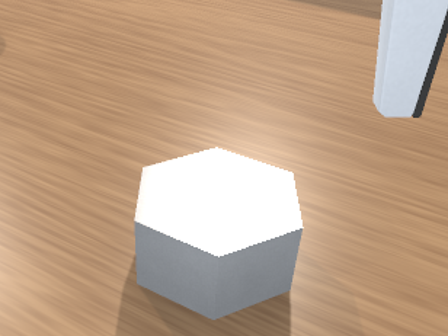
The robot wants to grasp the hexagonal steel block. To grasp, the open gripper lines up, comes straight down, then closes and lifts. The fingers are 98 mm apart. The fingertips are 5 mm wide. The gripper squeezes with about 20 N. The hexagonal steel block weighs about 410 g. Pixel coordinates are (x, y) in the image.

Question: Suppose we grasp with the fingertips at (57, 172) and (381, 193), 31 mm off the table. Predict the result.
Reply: The fingers miss it, and close on air.
